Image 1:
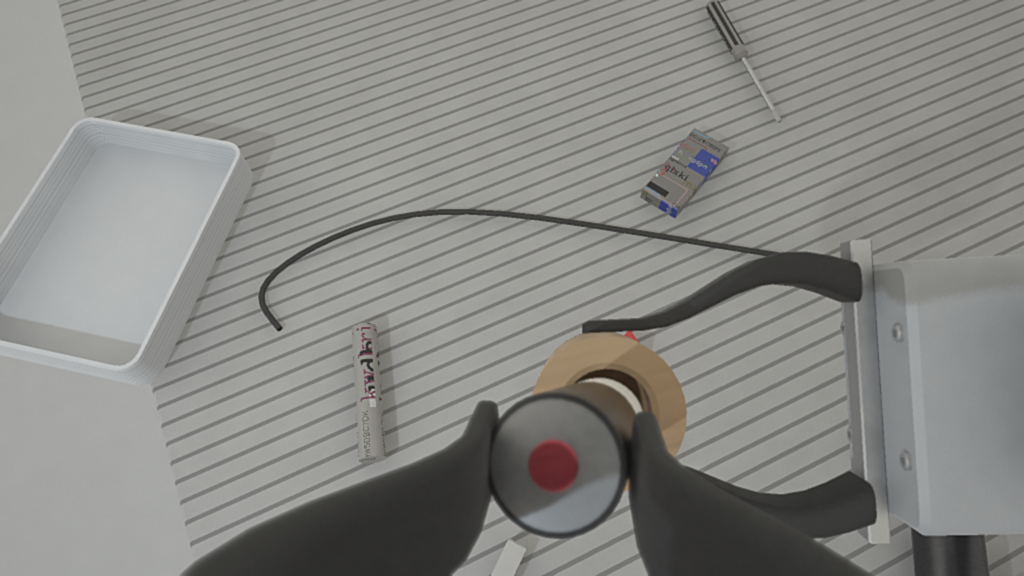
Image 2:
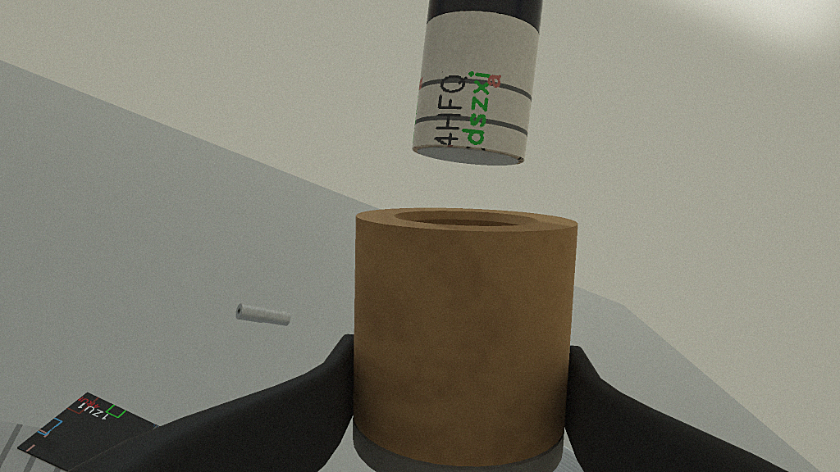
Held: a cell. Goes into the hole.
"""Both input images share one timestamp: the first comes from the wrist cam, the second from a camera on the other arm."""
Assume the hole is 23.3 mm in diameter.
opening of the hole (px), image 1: (607, 414)
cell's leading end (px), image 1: (600, 421)
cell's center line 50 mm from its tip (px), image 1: (572, 447)
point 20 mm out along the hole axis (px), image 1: (612, 427)
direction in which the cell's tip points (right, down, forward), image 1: [0.22, 0.10, 0.97]
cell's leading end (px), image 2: (467, 157)
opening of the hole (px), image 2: (465, 217)
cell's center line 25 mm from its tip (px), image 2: (483, 23)
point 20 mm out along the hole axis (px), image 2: (469, 107)
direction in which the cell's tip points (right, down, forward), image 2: [-0.12, 0.99, 0.01]
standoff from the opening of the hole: 11.0 mm
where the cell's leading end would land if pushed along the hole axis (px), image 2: (465, 216)
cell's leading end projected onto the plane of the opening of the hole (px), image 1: (598, 414)
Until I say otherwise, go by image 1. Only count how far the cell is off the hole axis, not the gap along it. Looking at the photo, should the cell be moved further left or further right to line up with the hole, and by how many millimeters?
Further right, 2.4 mm
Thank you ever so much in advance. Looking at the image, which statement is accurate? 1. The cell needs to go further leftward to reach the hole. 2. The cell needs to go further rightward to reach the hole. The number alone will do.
2
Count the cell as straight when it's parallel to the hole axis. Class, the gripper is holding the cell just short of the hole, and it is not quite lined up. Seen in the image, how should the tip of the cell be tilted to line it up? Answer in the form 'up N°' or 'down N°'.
up 4°
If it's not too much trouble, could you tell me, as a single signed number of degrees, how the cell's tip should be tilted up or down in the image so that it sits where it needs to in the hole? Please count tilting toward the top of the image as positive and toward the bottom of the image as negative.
+4°
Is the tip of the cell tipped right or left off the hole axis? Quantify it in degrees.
right, 8 degrees
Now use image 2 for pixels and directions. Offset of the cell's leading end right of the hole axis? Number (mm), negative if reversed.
0.0
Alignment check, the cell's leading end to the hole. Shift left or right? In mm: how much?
0.0 mm
